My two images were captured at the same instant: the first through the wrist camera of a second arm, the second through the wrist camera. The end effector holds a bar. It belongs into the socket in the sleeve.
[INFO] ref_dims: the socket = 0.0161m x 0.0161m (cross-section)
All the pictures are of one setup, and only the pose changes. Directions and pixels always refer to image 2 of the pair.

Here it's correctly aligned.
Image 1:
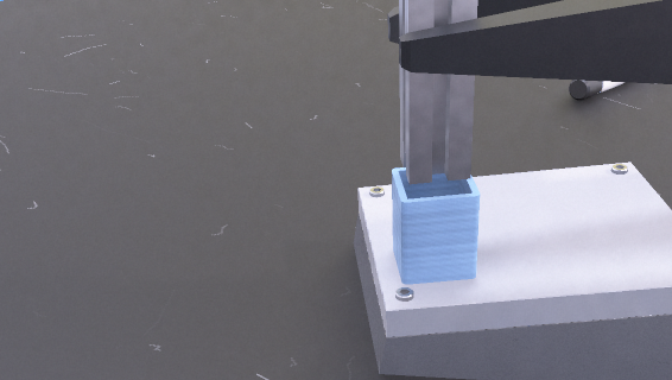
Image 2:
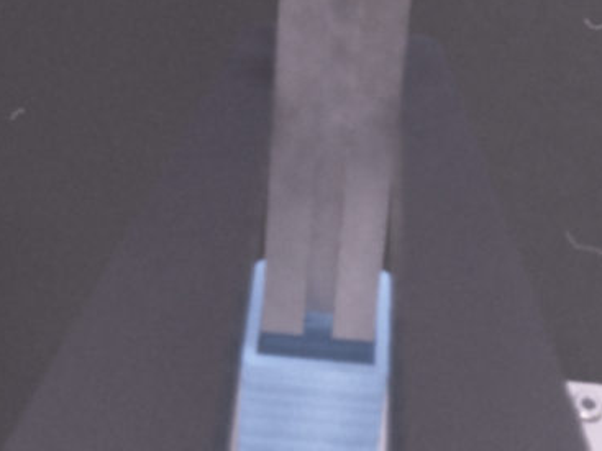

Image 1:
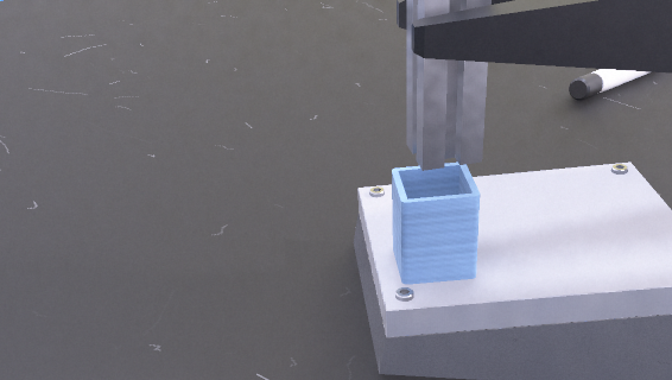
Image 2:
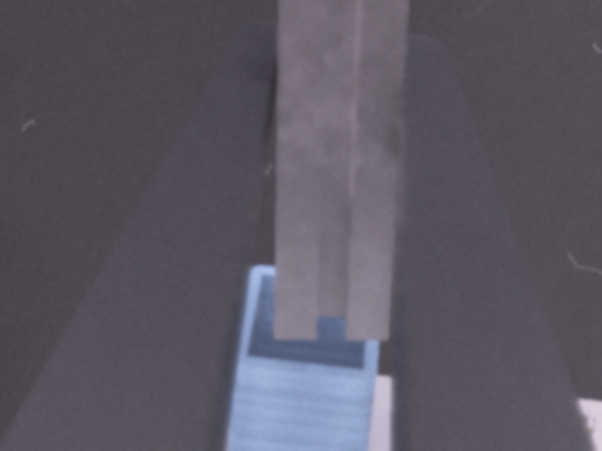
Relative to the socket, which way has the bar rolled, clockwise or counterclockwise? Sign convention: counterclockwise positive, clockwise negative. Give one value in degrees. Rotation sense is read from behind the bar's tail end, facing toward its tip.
6.1
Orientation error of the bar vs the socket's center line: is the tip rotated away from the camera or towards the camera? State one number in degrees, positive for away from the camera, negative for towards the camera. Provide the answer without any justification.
-0.1
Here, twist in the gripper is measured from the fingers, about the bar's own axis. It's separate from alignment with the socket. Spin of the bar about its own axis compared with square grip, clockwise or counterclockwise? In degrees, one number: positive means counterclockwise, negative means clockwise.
4.4
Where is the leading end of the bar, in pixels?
(329, 299)

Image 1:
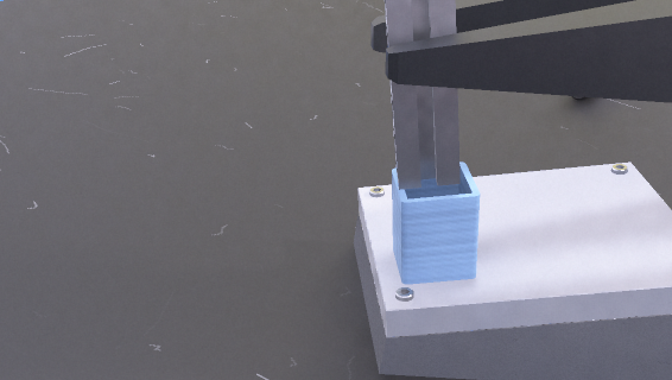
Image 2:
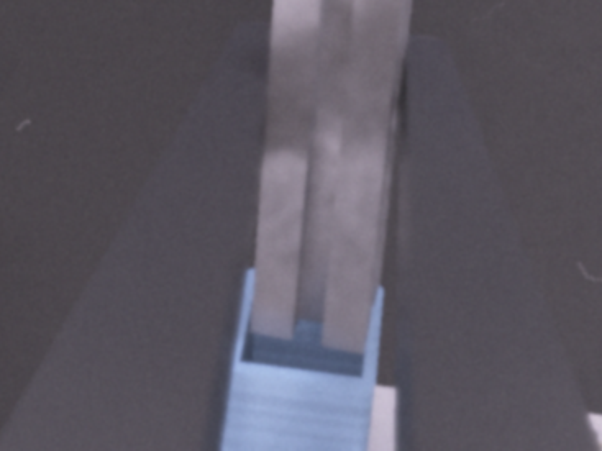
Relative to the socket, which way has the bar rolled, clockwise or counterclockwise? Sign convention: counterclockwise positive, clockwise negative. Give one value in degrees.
-5.1
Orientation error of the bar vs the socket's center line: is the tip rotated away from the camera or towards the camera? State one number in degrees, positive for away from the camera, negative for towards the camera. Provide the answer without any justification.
-2.9
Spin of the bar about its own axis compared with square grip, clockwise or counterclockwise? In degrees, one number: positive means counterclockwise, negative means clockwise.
-7.8
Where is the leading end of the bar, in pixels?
(317, 305)

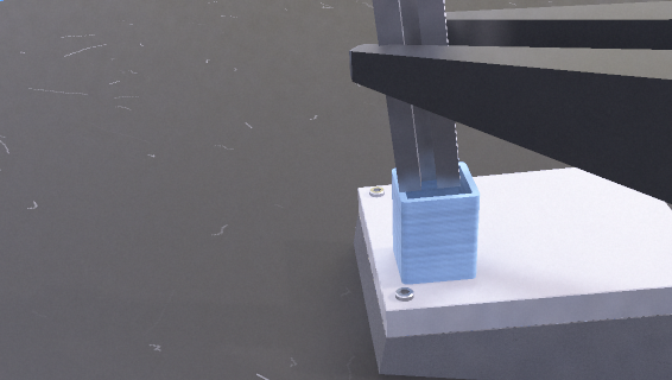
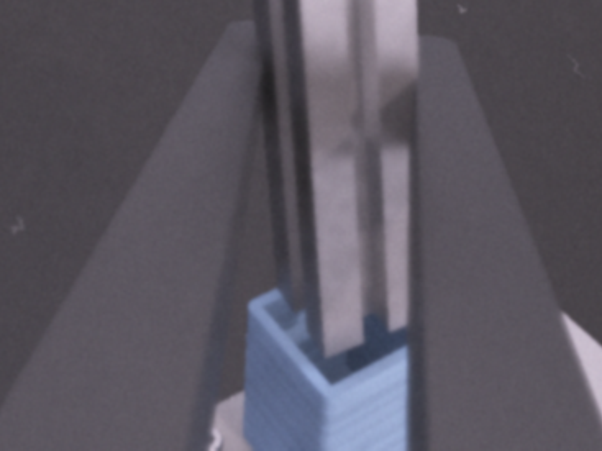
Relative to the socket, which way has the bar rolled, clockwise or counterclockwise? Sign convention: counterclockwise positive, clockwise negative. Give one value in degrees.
-9.6
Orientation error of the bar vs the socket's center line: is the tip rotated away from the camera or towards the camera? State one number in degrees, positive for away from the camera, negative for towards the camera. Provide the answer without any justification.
-2.9
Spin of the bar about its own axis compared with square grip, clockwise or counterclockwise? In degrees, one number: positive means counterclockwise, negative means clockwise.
29.5
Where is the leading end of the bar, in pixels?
(350, 302)

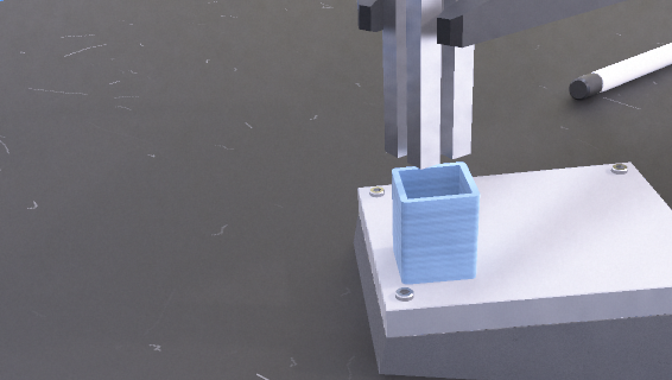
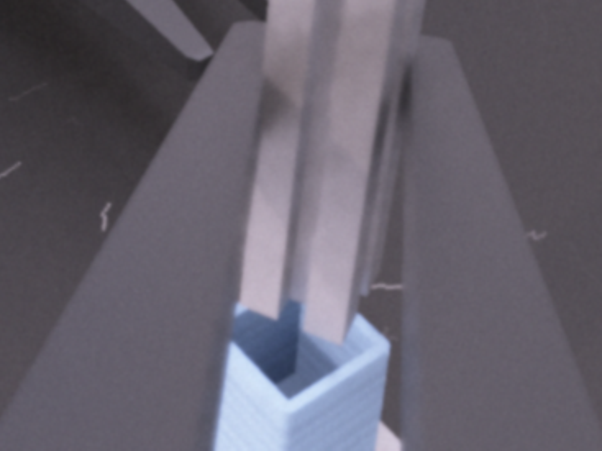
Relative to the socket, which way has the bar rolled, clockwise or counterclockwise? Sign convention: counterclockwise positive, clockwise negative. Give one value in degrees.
27.5
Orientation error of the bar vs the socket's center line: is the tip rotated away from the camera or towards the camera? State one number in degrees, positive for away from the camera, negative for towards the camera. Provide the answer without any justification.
2.2
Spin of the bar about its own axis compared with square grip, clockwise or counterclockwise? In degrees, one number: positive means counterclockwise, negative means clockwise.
-18.6
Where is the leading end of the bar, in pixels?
(311, 286)

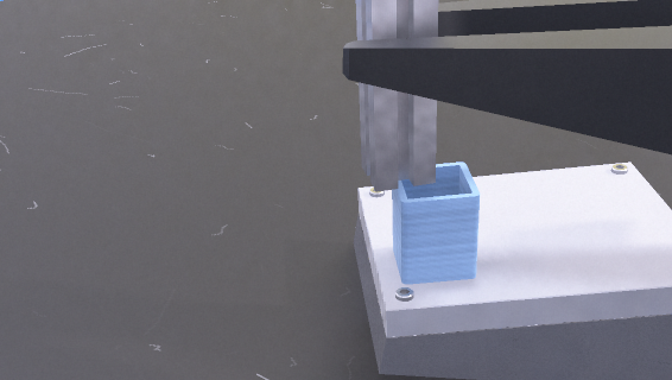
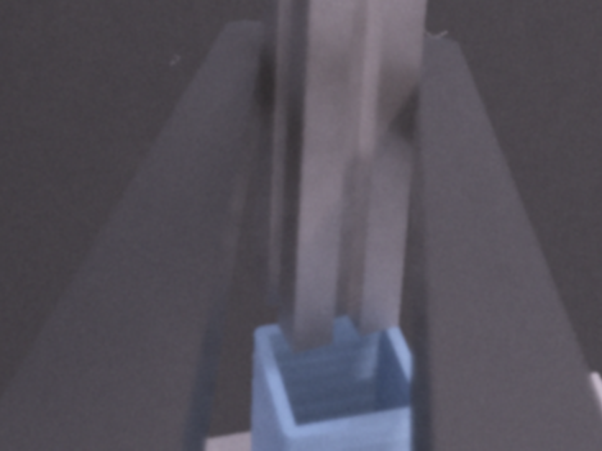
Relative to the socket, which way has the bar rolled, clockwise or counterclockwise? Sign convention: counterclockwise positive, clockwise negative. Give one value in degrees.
7.6
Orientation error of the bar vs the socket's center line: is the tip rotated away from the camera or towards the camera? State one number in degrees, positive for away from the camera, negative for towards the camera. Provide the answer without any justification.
0.1
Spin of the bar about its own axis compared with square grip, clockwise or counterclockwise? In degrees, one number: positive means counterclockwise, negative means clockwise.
25.6
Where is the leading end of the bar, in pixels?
(324, 302)
